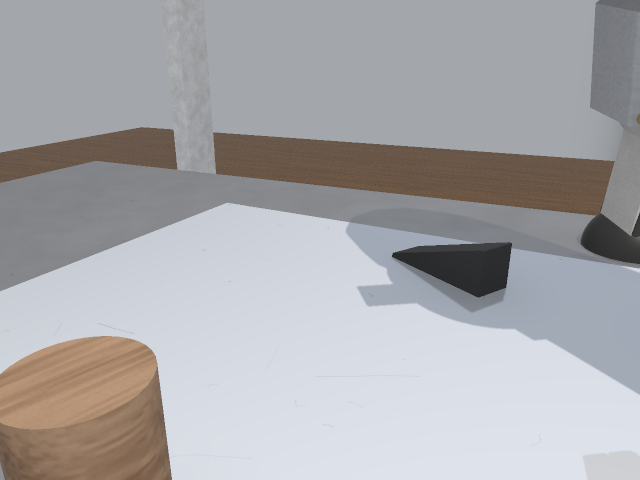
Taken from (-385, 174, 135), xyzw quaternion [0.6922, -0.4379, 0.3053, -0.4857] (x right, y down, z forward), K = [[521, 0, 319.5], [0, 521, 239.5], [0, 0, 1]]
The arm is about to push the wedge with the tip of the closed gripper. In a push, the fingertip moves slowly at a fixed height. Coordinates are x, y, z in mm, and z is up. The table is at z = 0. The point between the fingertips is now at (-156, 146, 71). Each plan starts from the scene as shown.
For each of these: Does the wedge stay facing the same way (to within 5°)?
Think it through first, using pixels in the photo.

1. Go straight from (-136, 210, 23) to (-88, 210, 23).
Center of mass: (458, 262)
Path: (468, 285) to (483, 253)
Looking along the push, its line passes 16 mm right of the center of mass.
Pushing on the right turns it counterclockwise.
Answer: No.

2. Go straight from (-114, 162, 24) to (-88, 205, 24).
Center of mass: (458, 262)
Path: (573, 284) to (492, 253)
The line of the push goes through the center of mass.
That leaves almost no lever to turn it.
Answer: Yes.

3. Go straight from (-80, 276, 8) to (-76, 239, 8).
Center of mass: (458, 262)
Path: (379, 255) to (436, 262)
The line of the push goes through the center of mass.
The fingertip meets that side 53° from head-on, so it slides along it, and the force ends up left of the center of mass.
That turns it clockwise.
Answer: No.
